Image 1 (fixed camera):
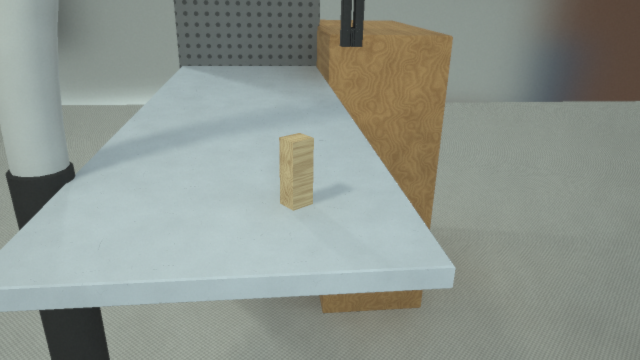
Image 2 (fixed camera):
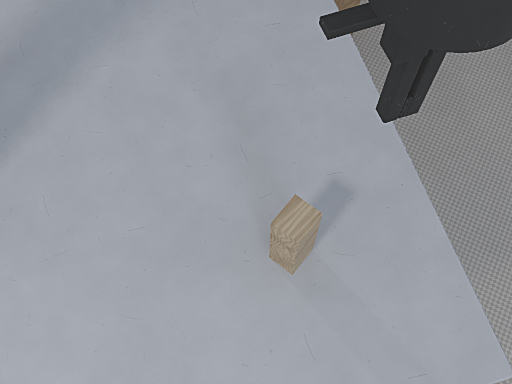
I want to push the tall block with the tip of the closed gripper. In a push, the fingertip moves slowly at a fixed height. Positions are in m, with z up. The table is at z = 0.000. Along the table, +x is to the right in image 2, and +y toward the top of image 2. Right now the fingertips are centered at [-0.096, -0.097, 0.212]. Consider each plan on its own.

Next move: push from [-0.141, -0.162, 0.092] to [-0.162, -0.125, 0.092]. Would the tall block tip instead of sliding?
Yes.

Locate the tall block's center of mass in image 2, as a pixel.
[293, 237]

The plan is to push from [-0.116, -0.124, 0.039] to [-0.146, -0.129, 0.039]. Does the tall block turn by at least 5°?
No

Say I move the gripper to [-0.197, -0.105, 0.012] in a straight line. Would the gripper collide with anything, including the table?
Yes
